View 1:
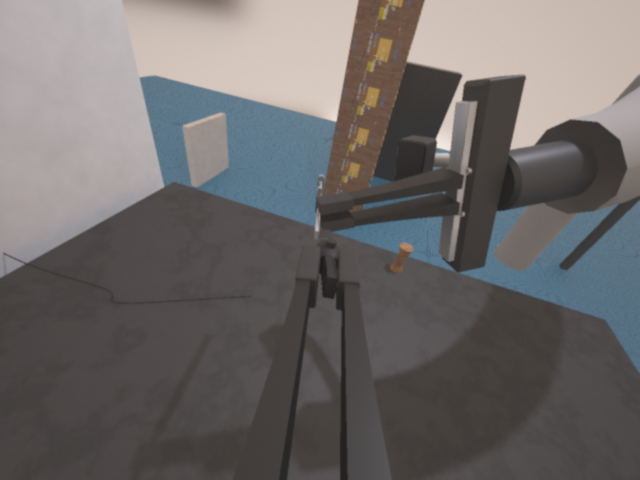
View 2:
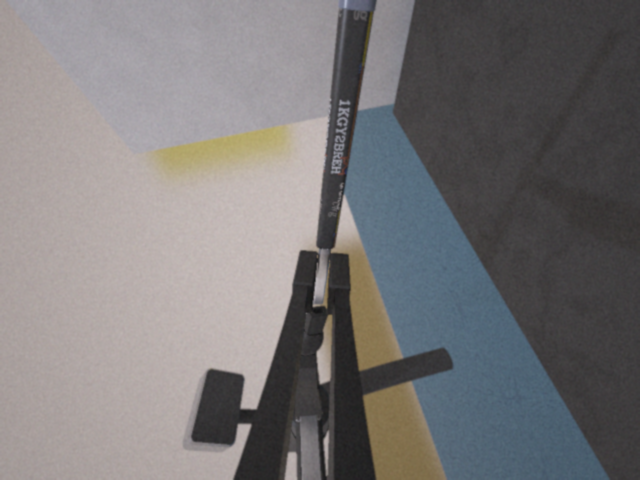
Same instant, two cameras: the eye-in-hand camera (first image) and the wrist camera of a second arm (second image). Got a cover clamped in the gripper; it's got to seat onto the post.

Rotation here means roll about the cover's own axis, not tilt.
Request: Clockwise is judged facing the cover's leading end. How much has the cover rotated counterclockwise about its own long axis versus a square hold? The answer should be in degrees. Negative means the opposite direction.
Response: 9

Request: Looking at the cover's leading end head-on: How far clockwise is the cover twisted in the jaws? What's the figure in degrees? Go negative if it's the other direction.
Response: -9

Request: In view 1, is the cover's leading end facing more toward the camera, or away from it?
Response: away

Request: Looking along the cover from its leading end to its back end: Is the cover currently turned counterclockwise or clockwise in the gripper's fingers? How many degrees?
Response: 9 degrees counterclockwise

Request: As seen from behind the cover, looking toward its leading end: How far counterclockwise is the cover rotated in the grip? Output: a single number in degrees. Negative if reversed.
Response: -9
